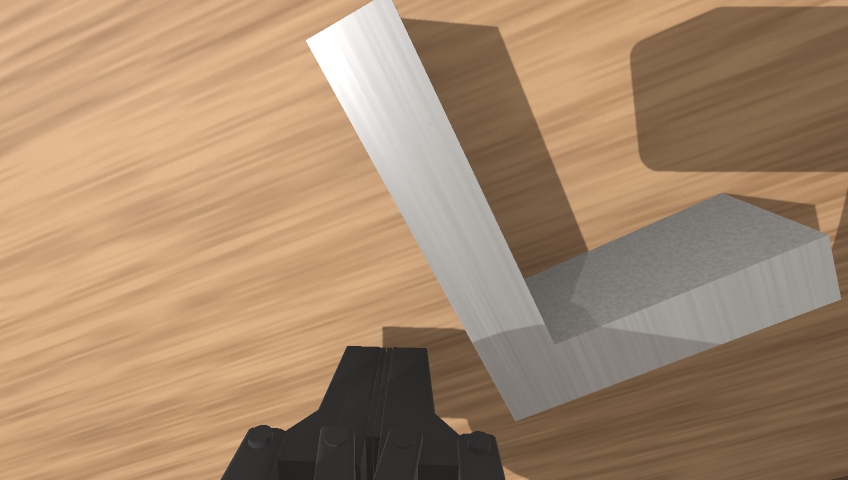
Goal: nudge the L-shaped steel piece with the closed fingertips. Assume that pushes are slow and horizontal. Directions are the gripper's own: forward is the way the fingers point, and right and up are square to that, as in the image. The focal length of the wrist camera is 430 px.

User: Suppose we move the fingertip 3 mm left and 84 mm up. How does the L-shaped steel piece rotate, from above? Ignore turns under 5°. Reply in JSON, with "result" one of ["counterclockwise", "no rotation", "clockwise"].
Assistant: {"result": "clockwise"}

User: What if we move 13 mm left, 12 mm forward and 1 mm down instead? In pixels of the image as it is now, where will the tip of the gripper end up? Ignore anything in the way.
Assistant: [350, 356]

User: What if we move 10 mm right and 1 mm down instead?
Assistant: [423, 385]

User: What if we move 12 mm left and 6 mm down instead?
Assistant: [347, 399]

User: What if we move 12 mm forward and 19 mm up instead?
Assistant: [390, 303]
